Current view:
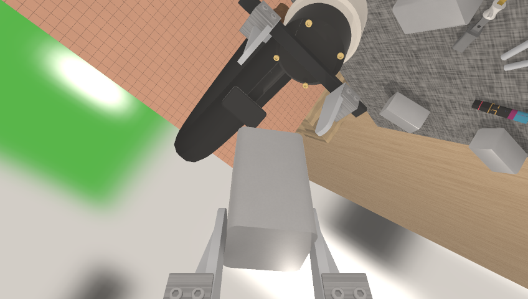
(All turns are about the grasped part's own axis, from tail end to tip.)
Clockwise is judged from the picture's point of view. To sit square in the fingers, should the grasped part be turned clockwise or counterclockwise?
counterclockwise
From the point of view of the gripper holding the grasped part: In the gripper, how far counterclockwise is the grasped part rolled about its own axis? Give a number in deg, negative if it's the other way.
-9
